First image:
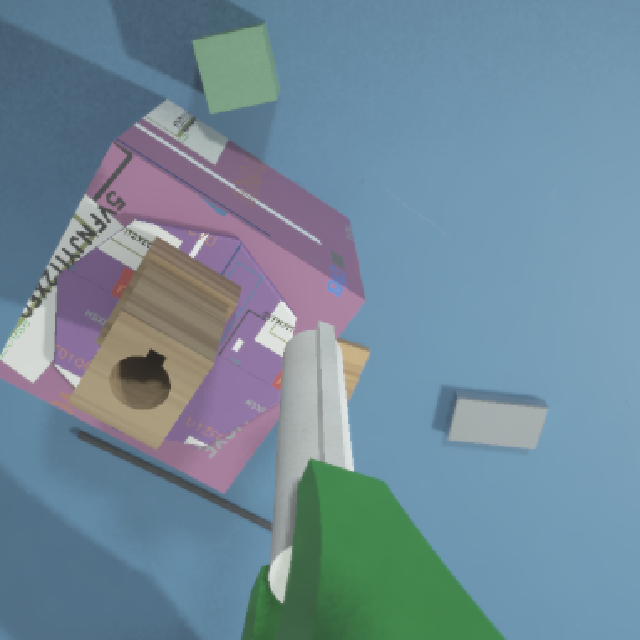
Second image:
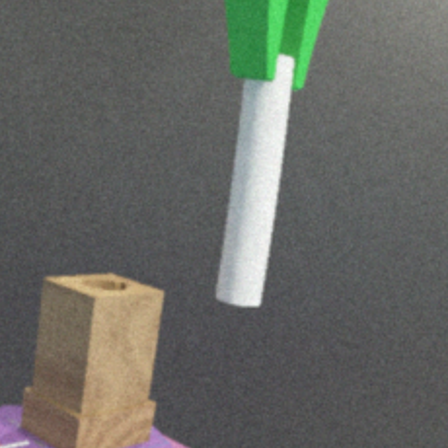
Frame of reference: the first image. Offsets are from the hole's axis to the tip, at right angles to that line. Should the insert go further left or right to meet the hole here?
left

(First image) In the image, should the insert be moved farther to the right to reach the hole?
No

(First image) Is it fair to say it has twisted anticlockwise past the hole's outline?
Yes

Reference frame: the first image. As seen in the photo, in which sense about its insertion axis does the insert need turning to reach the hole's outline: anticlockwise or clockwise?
clockwise

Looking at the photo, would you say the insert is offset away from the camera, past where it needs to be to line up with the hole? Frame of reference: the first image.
No

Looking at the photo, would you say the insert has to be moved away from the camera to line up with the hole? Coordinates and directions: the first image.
Yes
